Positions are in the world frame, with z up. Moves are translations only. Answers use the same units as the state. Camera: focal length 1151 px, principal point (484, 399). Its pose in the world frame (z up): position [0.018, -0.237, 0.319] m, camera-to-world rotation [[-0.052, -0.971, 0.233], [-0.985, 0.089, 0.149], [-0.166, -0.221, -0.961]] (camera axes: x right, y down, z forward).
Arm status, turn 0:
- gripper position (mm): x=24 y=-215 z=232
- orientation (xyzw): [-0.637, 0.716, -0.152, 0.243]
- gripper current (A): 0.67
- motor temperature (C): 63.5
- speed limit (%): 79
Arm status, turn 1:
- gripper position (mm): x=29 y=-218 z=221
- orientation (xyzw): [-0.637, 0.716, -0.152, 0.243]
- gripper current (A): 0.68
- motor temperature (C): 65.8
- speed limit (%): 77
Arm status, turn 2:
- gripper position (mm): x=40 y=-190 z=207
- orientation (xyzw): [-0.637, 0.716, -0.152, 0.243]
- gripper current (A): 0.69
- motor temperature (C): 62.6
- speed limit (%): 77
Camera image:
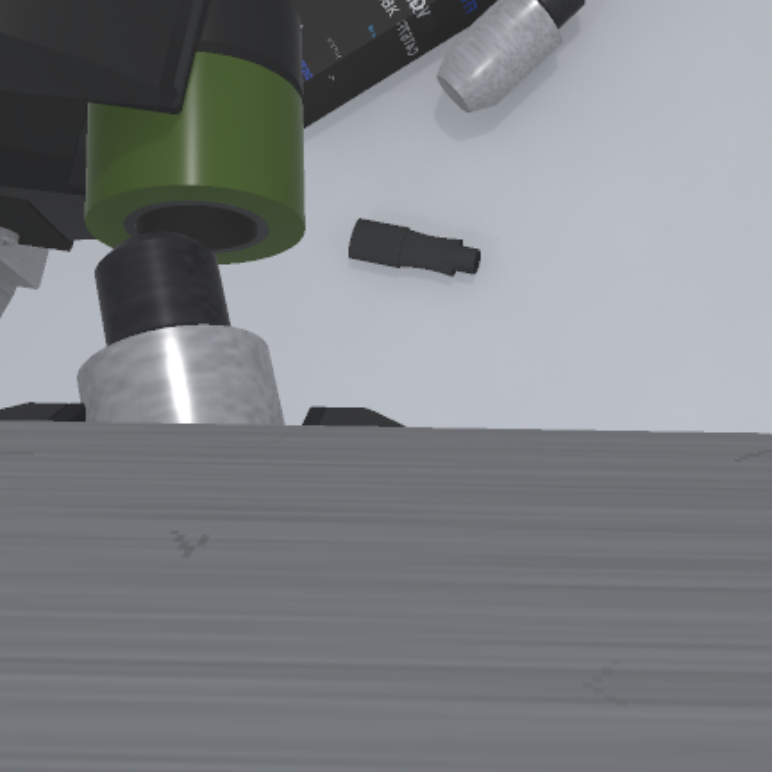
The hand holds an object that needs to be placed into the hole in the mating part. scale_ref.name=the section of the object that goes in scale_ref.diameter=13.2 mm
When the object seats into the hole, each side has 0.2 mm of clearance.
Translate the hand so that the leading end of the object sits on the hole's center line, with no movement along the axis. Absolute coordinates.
x=40 y=-195 z=206

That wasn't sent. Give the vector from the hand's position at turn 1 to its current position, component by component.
x=11 y=28 z=-14

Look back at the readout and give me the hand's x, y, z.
x=40 y=-190 z=207
